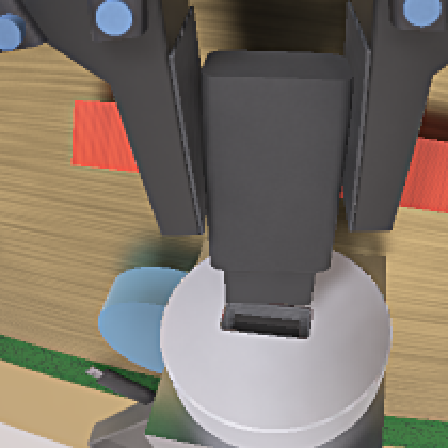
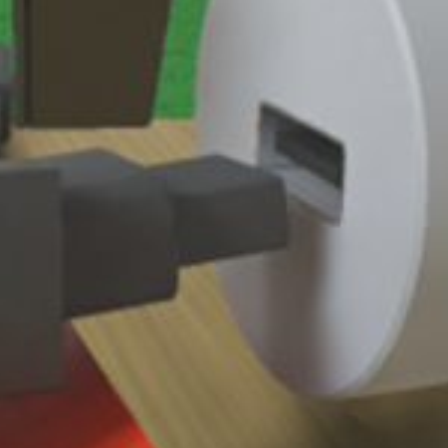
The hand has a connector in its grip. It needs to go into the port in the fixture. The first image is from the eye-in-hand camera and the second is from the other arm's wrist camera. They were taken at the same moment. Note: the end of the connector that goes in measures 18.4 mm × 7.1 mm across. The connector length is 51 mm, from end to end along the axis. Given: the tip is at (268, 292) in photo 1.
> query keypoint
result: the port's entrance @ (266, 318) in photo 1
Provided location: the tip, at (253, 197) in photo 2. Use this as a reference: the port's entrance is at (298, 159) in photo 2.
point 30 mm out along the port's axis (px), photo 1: (259, 222)
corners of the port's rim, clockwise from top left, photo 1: (227, 300), (311, 308), (307, 338), (220, 328)
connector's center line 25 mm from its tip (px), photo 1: (272, 199)
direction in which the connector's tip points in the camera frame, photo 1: [-0.03, 0.78, 0.62]
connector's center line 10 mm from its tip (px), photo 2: (159, 214)
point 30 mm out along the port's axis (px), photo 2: (12, 180)
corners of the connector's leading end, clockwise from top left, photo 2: (217, 152), (284, 175), (291, 248), (225, 217)
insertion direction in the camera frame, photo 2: [0.97, -0.05, 0.25]
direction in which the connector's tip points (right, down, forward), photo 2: [0.97, -0.15, 0.18]
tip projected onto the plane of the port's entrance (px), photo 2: (295, 194)
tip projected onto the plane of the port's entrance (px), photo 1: (269, 305)
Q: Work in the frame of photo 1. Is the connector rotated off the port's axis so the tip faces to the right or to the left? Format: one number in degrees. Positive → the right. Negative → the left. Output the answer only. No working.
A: -4
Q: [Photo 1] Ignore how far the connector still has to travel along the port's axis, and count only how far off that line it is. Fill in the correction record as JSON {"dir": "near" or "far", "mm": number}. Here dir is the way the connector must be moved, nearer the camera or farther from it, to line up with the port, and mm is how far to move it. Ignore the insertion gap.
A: {"dir": "near", "mm": 3.5}
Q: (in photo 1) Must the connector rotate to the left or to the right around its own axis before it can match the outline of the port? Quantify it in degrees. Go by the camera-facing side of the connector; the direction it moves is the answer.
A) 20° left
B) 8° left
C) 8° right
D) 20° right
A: B
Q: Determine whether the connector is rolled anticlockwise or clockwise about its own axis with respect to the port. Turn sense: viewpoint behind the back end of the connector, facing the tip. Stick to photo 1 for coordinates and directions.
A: anticlockwise
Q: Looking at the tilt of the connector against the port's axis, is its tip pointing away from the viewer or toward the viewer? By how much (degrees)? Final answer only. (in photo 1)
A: 6° toward
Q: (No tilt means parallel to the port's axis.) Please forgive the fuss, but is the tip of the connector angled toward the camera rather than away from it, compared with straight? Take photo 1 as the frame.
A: Yes
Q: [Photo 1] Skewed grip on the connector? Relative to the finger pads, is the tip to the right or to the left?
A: left
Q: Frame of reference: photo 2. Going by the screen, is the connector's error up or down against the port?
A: The error is down on the screen.
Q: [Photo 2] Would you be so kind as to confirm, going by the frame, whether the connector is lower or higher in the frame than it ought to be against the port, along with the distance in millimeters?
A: Lower, 3.4 mm
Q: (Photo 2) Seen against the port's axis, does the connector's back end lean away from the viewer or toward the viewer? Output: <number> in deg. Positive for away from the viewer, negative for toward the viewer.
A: 4
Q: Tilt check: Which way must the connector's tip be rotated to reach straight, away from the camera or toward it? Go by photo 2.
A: The tip must be rotated 4° away from the camera.
